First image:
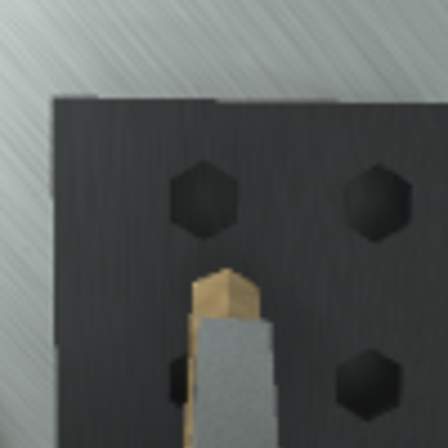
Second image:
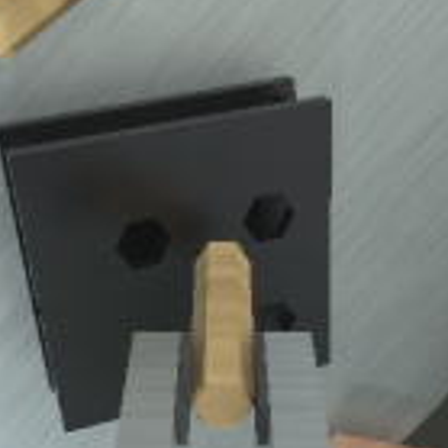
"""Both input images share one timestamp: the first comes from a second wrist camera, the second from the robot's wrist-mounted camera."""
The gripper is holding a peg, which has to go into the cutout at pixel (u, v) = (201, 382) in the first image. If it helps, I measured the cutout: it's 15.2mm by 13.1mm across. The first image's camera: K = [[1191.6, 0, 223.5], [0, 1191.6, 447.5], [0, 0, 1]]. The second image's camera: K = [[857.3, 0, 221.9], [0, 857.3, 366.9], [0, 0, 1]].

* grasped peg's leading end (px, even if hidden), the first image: (224, 299)
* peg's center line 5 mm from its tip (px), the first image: (224, 312)
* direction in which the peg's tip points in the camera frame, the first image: [0.00, -0.55, 0.84]
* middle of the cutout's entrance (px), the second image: (143, 244)
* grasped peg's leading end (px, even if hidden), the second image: (222, 261)
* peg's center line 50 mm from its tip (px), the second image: (222, 368)
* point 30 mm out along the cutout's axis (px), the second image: (178, 293)
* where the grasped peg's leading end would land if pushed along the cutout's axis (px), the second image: (208, 245)
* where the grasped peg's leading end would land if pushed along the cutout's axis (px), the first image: (224, 293)
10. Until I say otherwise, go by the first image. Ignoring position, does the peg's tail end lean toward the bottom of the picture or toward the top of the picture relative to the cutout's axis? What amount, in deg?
Unclear from this view: probably between 14.0° down and 45.0° down. I'd look again from closer, or from another side.
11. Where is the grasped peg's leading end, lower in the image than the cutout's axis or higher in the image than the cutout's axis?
higher
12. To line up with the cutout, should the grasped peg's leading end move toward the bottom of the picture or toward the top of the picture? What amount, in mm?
down, 17 mm
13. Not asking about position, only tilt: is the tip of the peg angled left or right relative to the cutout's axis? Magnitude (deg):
Hard to tell from this view: probably between 24.0° left and 7.0° right. I'd look again from closer, or from another side.
